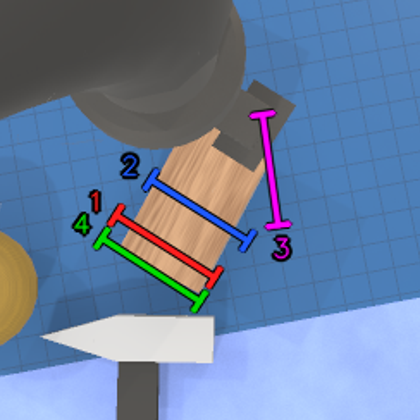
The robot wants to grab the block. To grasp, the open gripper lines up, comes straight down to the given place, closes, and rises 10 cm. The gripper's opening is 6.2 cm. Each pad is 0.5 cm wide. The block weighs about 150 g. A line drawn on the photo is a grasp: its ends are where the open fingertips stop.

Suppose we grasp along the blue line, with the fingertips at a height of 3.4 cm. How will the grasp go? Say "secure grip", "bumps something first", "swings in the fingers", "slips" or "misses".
secure grip
